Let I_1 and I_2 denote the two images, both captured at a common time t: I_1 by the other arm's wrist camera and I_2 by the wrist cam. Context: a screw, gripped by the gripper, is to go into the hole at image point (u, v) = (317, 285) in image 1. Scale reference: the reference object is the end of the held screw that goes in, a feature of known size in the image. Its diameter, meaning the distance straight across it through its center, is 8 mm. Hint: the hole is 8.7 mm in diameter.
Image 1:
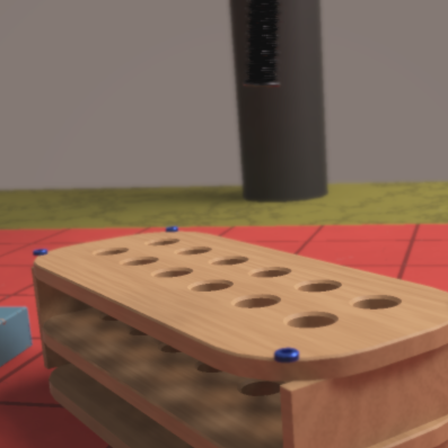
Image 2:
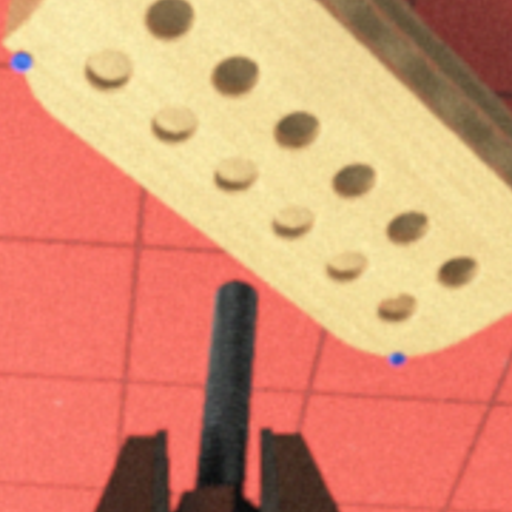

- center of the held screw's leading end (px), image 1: (261, 85)
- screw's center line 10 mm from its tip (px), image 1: (262, 34)
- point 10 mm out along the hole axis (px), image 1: (315, 238)
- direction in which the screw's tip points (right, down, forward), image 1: [-0.03, 0.96, 0.28]
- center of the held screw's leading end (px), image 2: (236, 294)
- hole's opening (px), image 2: (176, 125)
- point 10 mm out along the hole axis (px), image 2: (176, 158)
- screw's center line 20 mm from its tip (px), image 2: (229, 379)
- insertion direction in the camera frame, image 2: [0.05, -0.73, 0.68]
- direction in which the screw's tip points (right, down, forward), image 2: [0.14, -0.70, 0.70]
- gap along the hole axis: 41.3 mm
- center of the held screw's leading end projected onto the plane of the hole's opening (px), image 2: (228, 144)
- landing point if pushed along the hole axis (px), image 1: (273, 280)

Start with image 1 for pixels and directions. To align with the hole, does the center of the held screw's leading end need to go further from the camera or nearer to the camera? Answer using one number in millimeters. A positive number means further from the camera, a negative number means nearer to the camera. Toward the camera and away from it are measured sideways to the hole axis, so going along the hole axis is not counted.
-6.0

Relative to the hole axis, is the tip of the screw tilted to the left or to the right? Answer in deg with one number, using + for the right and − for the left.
-5

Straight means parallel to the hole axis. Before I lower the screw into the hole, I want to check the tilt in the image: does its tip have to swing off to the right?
Yes

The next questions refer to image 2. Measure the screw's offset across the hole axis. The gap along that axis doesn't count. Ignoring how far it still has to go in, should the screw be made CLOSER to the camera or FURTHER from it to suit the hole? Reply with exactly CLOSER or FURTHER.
CLOSER
